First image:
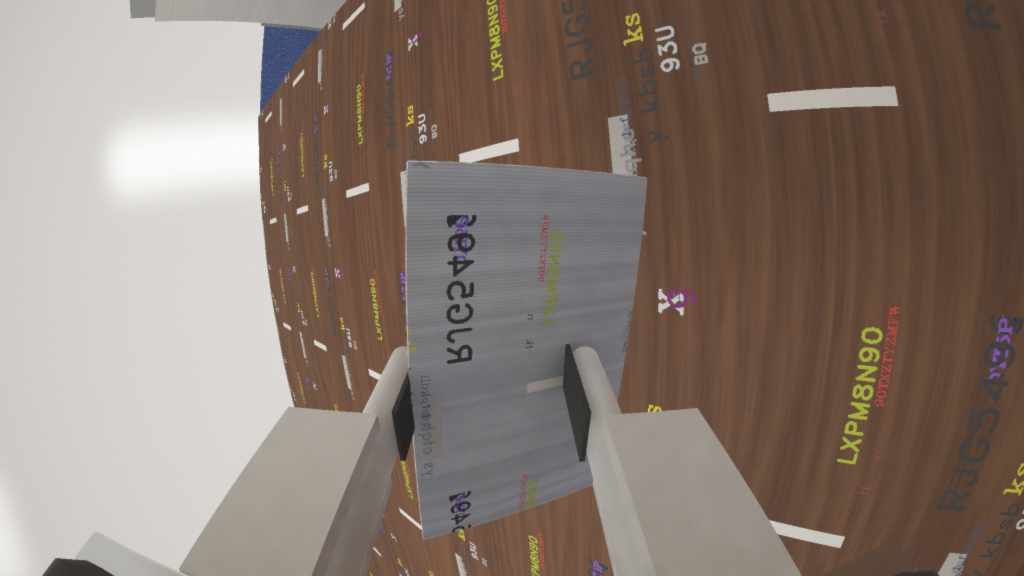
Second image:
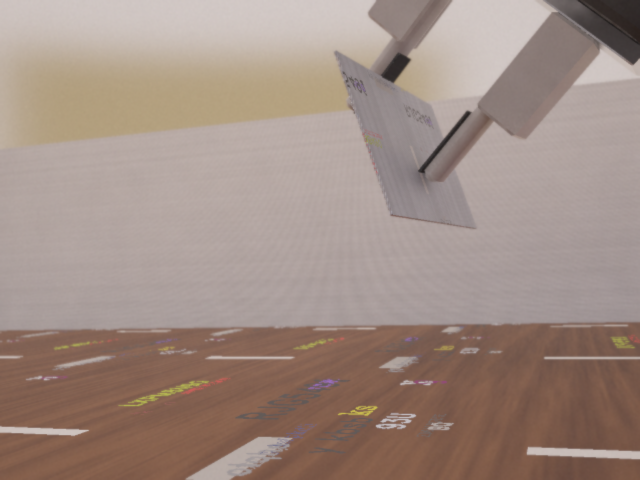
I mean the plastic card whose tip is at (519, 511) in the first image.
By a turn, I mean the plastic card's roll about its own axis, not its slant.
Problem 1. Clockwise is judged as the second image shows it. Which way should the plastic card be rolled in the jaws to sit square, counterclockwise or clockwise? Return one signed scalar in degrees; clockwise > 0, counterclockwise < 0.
-27
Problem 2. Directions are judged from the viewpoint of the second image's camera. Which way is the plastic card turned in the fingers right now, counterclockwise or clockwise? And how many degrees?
27° clockwise
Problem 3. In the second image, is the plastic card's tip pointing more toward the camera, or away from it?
Toward
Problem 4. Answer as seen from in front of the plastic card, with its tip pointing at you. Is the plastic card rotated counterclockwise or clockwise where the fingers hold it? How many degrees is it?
27° clockwise
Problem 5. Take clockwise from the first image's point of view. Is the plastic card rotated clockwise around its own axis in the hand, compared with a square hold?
No
